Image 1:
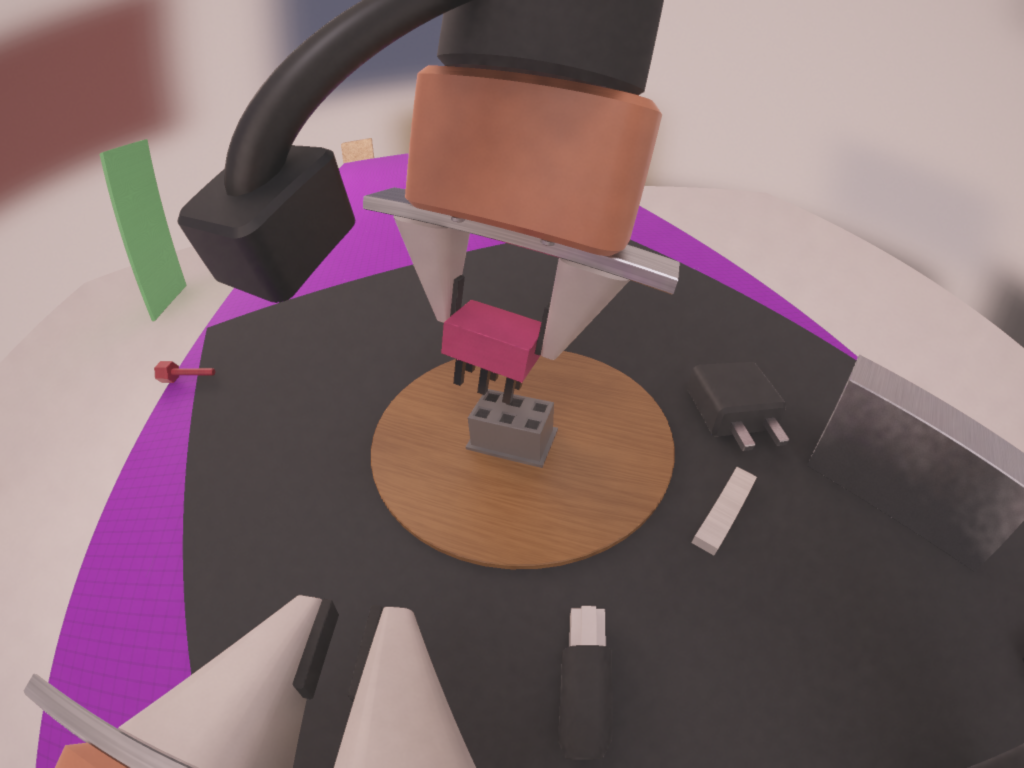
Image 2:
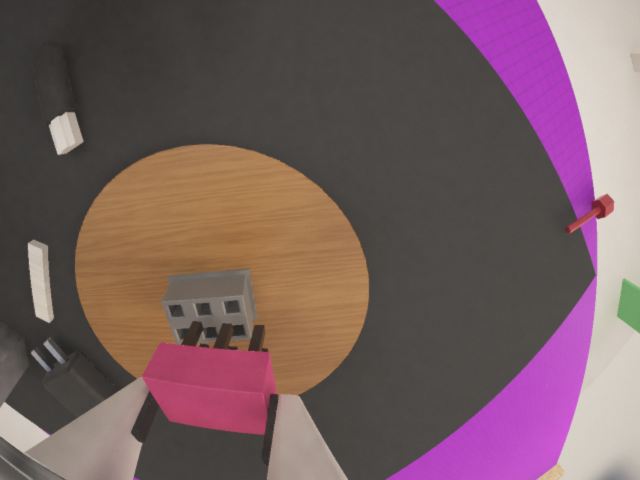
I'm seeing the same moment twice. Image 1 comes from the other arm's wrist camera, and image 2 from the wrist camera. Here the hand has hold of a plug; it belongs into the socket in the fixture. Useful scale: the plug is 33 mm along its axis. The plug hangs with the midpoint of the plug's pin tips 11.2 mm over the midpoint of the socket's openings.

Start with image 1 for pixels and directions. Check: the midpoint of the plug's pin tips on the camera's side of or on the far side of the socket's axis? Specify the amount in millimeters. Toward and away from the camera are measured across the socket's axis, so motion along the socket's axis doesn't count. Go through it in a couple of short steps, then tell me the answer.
Image 1: leading end at [487, 385], socket at [511, 409]
Image 2: leading end at [231, 338], socket at [206, 322]
Let g be the gap along the axis, d the offset away from image 1's camera, and s the offset to the right in image 1
s ≈ -10.2 mm
In image 1 it looks 11.5 mm out along the axis: 0.76 g + 0.65 d + 0.02 s = 11.5
In image 2 it looks 10.5 mm across the axis (right is positive): 0.75 d - 0.67 s = 10.5
Solving: g = 11.2 mm, d = 4.9 mm
=> 4.9 mm to the far side
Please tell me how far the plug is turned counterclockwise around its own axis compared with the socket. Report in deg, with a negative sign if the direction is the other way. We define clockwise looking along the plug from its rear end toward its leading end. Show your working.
Across its leading end, its midline runs from [460, 375] to [515, 395]
Matched to the socket, that would run from [460, 375] to [516, 394]
So it's rolled about 2° clockwise
=> -2
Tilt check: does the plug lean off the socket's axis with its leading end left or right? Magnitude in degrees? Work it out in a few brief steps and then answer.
Leading end at [487, 385]
30 mm back along its center line: [496, 328]
If it were straight, that would be at [483, 327]
The difference has a component of 13.2 px right
At about 2.4 px/mm, that's 13.2 / 2.4 = 5.5 mm
Its rear end leans asin(5.5 / 30) = 11° that way, so its leading end points left
=> 11° left
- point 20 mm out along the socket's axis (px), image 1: [510, 374]
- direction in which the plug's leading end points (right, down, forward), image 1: [-0.16, 0.80, 0.59]
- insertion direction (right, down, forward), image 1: [0.03, 0.80, 0.60]
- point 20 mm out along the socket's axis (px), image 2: [198, 354]
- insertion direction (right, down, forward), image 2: [-0.17, -0.35, 0.92]
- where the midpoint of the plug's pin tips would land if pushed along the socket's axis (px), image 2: [233, 321]
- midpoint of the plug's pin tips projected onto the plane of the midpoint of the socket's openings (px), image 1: [489, 403]
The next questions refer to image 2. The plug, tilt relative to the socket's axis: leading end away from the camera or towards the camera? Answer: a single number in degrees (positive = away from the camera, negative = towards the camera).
-7
